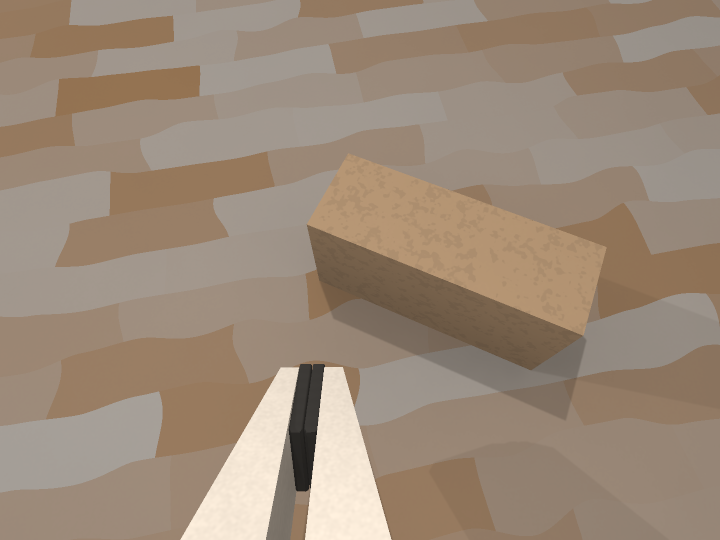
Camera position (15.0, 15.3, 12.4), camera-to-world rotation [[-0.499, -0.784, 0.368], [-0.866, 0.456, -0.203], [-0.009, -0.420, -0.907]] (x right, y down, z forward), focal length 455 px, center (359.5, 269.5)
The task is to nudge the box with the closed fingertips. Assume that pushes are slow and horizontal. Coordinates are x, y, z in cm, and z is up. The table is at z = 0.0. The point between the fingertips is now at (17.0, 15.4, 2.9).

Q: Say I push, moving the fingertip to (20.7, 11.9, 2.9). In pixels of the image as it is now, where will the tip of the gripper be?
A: (366, 190)

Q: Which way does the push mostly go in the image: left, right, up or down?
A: up

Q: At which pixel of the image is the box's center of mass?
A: (443, 266)

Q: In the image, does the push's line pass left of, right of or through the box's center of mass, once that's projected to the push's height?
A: Left of it

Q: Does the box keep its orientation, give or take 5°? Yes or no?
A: No

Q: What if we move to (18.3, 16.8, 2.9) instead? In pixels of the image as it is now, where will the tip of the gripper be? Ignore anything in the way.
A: (224, 372)
